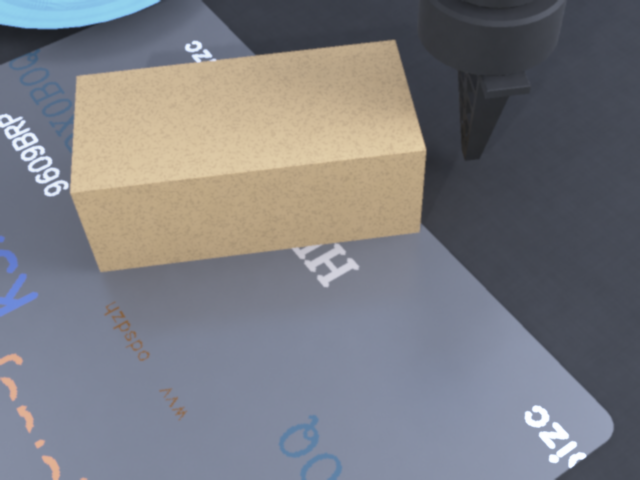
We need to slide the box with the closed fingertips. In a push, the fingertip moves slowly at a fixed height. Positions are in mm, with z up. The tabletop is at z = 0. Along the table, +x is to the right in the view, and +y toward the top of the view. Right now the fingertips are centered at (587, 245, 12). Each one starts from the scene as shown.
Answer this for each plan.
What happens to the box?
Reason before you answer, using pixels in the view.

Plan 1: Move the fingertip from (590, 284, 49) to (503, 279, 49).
Center of mass: (249, 154)
Path: (474, 68) to (334, 76)
Looking along the push, its line passes 50 mm right of the center of mass.
Pushing on the right turns it counterclockwise.
Answer: It slides, and turns counterclockwise by about 10° (seen from above).

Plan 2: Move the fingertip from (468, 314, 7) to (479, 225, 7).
Center of mass: (249, 154)
Path: (284, 91) to (299, 186)
Looking along the push, its line passes 29 mm left of the center of mass.
Pushing on the left turns it clockwise.
Answer: It slides, and turns clockwise by about 30° (seen from above).

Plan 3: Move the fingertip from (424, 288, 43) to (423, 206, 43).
Center of mass: (249, 154)
Path: (211, 77) to (200, 173)
Looking along the push, its line passes 27 mm right of the center of mass.
Pushing on the right turns it counterclockwise.
Answer: It slides, and turns counterclockwise by about 35° (seen from above).
